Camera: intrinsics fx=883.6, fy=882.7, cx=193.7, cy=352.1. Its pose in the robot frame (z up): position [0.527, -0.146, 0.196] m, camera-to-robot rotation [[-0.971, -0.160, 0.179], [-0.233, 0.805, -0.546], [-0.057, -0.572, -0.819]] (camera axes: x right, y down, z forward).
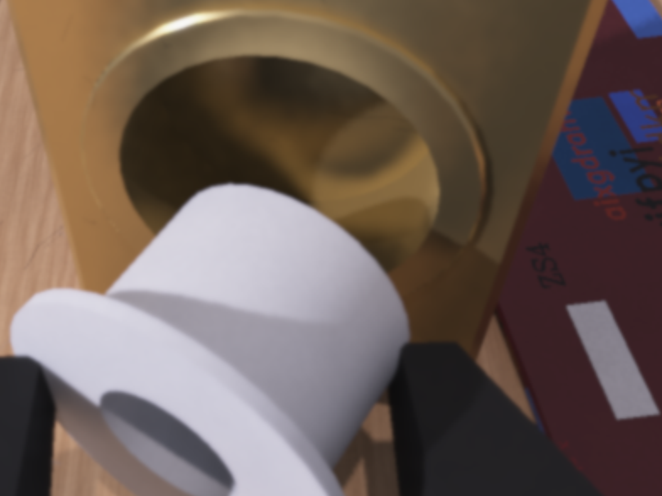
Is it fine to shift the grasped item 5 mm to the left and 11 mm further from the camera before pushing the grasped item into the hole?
No. That move goes the wrong way. Swing the grasped item's rear end 20.5° to the right and 3.9° nearer to the camera, pivoting on its leading end. Shift the grasped item 5 mm to the left and 11 mm nearer to the camera. Then push it straight in.

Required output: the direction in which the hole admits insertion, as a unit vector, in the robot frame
[0.00, -1.00, 0.00]

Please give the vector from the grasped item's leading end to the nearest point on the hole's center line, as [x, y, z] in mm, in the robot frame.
[3.2, 0.0, 11.4]

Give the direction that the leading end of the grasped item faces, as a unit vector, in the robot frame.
[-0.36, -0.93, 0.01]

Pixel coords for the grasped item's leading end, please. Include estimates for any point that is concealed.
[287, 291]

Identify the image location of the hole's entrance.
[273, 191]

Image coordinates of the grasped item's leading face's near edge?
[307, 206]

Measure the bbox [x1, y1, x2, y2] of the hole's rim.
[119, 55, 438, 293]

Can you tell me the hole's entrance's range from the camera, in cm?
11.2 cm

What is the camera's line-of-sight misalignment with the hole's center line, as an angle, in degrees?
45.6

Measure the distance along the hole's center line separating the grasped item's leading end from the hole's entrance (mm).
6

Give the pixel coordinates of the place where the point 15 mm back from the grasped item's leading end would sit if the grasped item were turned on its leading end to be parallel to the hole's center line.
[265, 386]

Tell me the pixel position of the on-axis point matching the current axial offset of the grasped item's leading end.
[263, 228]

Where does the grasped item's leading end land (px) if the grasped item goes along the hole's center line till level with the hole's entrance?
[295, 255]
